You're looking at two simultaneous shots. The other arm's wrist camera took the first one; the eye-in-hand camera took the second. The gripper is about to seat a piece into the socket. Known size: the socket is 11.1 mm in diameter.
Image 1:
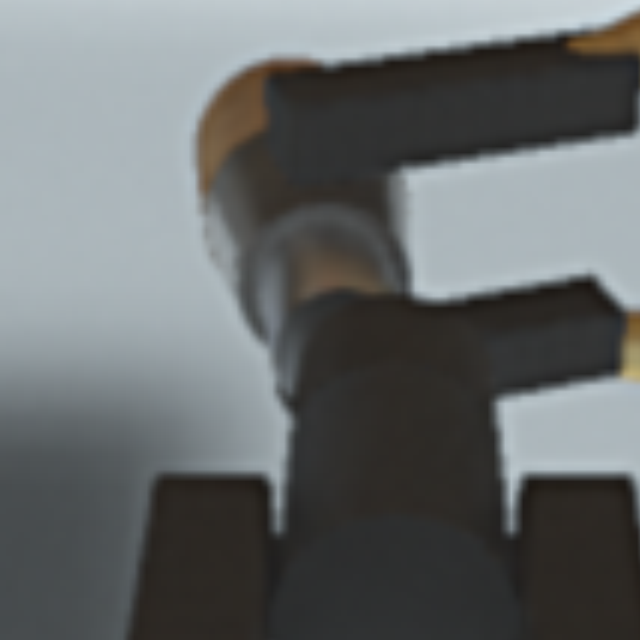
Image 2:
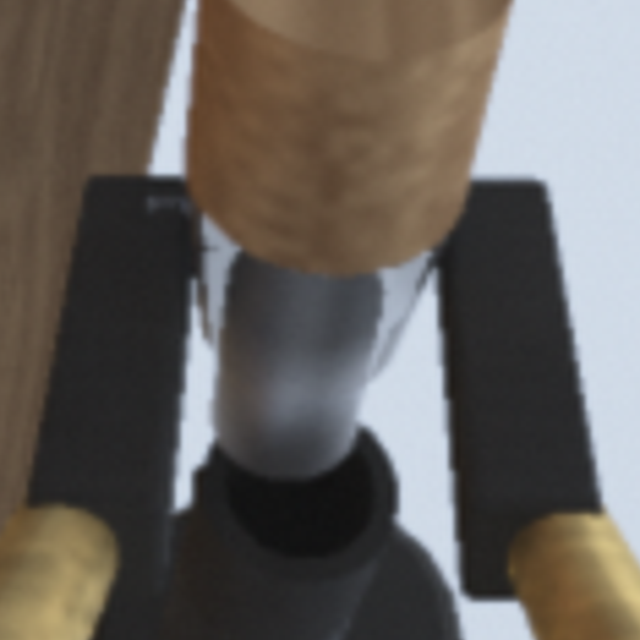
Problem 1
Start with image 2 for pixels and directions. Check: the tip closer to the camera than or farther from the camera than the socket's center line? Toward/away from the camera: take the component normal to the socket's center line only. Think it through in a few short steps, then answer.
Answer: Image 2: tip at (283, 420), socket at (301, 487)
Image 1: tip at (341, 351), socket at (394, 386)
Let g be the gap along the axis, d the offset away from image 2's camera, and s the offset to the right in image 2
s ≈ -2.8 mm
In image 2 it looks 4.0 mm out along the axis: 0.46 g + 0.89 d + 0.02 s = 4.0
In image 1 it looks 2.6 mm out along the axis: 0.38 g - 0.26 d - 0.89 s = 2.6
Solving: g = 2.5 mm, d = 3.3 mm
So: Farther
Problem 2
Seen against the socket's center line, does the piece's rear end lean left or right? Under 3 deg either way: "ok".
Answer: Left
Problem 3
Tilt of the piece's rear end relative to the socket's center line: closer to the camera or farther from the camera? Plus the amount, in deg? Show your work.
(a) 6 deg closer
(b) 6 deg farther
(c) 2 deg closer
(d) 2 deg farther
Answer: Tip at (283, 420)
30 mm back along its center line: (330, 133)
If it were straight, that would be at (359, 185)
The difference has a component of 43.1 px farther from the camera
At about 13.11 px/mm, that's 43.1 / 13.11 = 3.3 mm
Its rear end leans asin(3.3 / 30) = 6° that way, so its tip points closer to the camera
So: b
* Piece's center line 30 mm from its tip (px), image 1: (304, 206)
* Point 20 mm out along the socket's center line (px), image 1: (395, 292)
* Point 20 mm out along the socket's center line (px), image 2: (351, 349)
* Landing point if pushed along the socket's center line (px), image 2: (277, 437)
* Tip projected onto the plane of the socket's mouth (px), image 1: (341, 364)
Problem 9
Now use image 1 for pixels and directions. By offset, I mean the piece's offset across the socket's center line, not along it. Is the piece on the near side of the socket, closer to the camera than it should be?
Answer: Yes
